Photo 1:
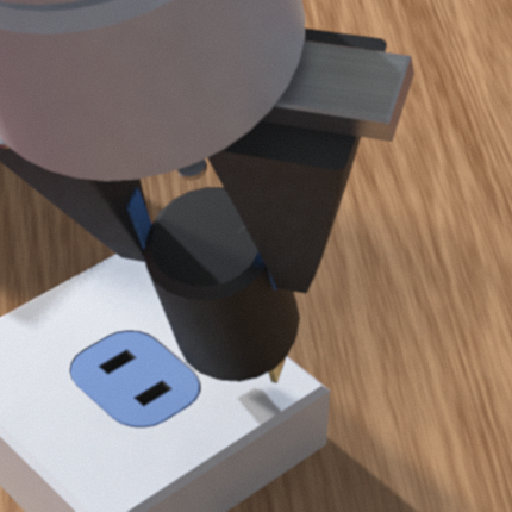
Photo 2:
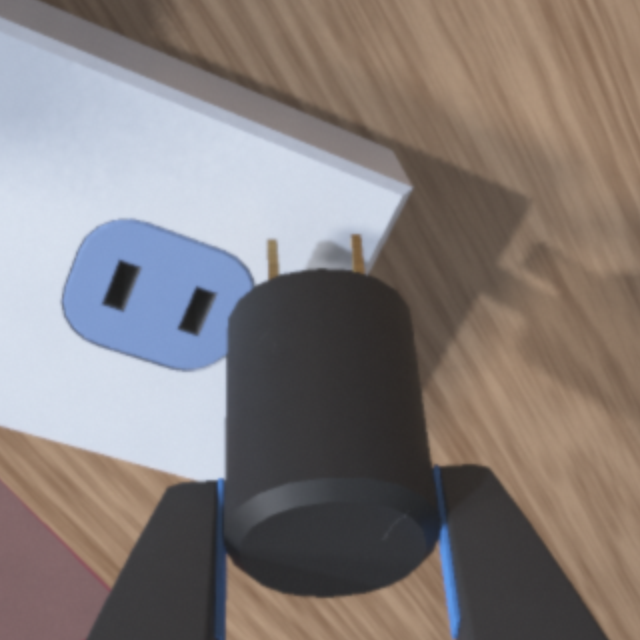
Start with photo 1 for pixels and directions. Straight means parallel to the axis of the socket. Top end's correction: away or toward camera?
away
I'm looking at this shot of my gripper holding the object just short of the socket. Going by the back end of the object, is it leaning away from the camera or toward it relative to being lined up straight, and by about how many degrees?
Toward the camera, 16°
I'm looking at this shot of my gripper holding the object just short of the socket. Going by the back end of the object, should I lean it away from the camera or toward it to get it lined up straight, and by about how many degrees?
Away from the camera, 16°
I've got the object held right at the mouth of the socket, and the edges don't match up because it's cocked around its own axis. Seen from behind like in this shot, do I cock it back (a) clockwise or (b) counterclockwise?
a
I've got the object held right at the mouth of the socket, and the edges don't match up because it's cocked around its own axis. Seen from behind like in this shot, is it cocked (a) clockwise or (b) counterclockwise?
b
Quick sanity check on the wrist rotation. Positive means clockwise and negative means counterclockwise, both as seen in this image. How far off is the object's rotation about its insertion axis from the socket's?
-29°
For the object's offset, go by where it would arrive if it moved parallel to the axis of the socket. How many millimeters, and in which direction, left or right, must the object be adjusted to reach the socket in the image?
26 mm, left
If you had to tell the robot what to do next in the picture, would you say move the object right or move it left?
I'd say move it left.
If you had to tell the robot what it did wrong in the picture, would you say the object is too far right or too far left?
I'd say it's too far right.
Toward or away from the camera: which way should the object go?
Away from the camera
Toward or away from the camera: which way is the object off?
Toward the camera
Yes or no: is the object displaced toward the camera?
Yes
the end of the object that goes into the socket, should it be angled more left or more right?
left
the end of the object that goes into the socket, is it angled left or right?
right
